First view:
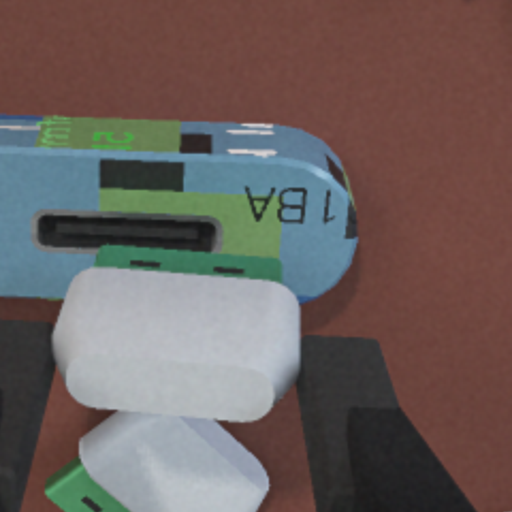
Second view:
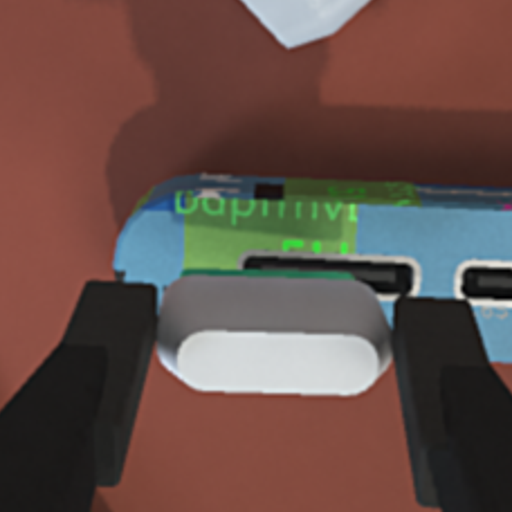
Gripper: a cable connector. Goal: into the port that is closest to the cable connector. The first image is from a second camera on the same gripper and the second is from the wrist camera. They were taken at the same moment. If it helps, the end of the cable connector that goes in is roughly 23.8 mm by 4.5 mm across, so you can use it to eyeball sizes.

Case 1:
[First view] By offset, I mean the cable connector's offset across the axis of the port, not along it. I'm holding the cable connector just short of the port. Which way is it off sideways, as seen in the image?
Right.

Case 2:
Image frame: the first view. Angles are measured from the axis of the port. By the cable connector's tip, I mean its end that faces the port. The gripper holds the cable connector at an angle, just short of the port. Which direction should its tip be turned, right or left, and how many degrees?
Left, 3.9 degrees

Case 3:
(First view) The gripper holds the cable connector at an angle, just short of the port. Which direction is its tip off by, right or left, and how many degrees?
Right, 3.9 degrees
